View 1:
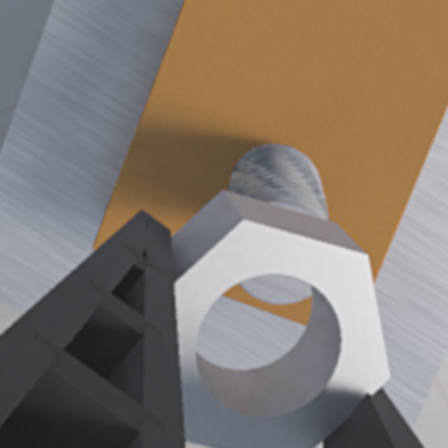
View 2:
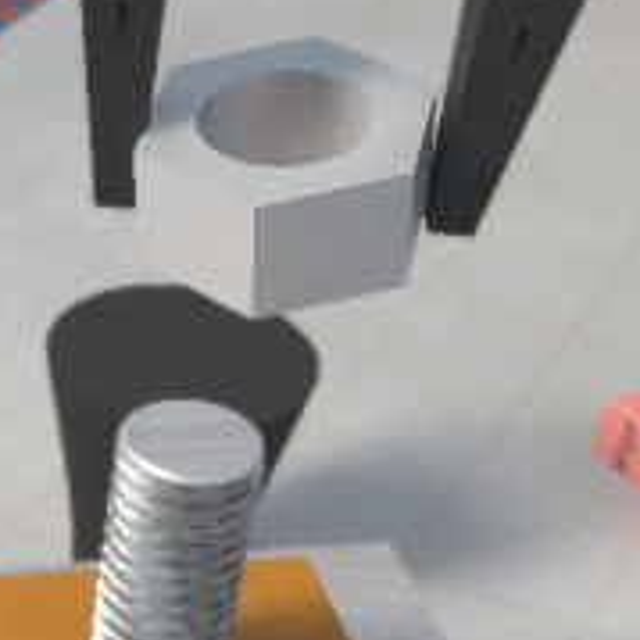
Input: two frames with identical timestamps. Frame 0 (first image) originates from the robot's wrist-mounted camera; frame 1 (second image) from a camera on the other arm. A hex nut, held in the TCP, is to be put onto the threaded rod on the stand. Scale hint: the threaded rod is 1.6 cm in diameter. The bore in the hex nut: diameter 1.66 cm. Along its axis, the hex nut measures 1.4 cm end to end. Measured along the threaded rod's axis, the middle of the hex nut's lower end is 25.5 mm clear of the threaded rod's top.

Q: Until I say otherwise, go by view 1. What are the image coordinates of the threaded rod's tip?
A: (281, 254)
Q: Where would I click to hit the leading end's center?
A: (245, 304)
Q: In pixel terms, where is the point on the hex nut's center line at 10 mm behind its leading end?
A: (262, 334)
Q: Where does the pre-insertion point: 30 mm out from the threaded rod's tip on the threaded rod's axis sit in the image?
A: (291, 336)
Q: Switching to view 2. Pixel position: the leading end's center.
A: (282, 230)
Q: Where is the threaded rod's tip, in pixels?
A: (192, 437)
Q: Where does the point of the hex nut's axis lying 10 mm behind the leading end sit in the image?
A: (284, 148)
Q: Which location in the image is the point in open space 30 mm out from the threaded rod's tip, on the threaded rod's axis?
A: (231, 193)
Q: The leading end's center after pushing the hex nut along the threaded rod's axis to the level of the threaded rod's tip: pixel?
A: (245, 435)
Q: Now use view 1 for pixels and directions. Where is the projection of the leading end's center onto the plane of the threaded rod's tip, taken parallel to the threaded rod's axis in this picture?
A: (244, 238)
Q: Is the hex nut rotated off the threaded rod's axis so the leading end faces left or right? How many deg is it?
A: left, 11°
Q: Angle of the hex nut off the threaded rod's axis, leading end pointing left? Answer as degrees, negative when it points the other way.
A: 11
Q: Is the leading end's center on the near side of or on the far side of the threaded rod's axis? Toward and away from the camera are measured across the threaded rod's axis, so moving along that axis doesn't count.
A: near side
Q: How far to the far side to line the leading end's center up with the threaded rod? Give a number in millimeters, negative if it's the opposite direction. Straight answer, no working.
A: 2.6
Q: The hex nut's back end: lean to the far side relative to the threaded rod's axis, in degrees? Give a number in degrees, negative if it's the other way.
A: -1
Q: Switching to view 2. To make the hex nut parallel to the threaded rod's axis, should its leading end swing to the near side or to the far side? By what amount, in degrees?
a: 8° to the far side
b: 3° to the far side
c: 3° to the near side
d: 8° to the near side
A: d
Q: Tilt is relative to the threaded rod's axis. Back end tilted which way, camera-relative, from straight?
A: Toward the camera.
